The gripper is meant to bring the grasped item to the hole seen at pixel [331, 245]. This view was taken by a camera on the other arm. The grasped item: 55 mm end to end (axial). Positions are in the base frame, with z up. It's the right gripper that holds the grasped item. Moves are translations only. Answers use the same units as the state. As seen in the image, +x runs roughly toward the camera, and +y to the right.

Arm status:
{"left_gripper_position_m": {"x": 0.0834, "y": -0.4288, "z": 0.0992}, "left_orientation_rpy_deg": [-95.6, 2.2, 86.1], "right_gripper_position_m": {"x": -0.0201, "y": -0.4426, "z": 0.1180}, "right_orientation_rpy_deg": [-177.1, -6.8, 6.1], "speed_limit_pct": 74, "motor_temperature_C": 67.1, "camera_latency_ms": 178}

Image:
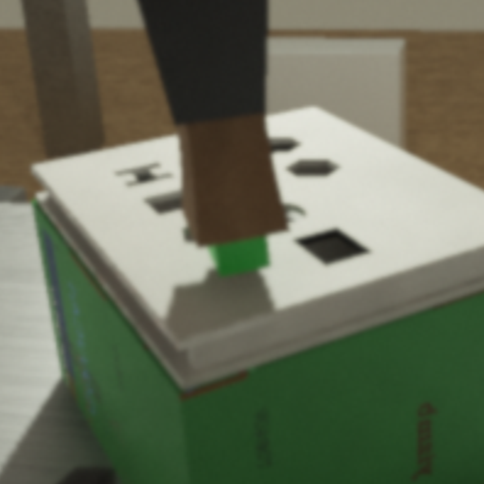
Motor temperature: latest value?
67.1 C
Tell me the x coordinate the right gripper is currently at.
-0.0201
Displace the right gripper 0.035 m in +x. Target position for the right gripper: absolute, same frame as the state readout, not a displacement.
{"x": 0.0149, "y": -0.4426, "z": 0.1180}
